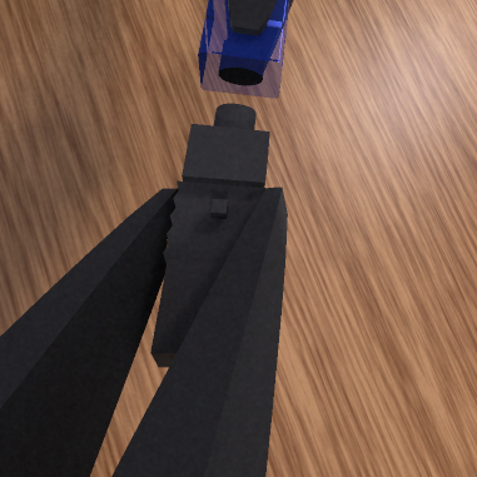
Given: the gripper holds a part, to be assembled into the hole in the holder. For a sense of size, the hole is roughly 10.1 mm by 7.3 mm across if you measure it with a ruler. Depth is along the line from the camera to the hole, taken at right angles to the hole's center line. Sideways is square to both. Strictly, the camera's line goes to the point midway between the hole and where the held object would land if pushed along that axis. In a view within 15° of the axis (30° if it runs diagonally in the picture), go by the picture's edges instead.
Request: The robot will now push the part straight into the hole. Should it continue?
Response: Yes. It's lined up and straight, so guide it straight in.
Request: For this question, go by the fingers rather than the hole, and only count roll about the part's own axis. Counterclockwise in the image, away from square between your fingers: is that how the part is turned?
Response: No
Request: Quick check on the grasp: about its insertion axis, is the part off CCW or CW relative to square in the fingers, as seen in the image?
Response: CW
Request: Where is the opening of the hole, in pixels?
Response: (240, 76)
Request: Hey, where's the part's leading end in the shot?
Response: (236, 110)
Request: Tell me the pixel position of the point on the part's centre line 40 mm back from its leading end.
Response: (211, 280)
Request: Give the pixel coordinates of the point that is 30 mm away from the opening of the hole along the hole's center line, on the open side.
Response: (223, 192)
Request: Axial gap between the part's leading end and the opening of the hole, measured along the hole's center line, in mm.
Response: 9.2 mm
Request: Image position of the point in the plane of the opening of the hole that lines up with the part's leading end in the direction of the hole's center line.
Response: (241, 77)
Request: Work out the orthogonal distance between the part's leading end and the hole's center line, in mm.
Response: 0.4 mm
